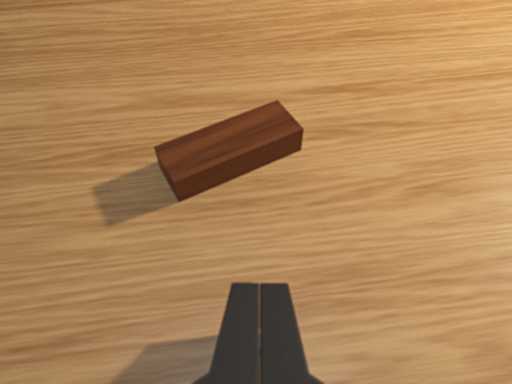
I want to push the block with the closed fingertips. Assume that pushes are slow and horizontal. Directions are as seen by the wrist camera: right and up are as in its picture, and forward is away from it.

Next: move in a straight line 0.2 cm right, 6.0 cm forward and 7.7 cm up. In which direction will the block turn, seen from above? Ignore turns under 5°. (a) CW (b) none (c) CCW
c
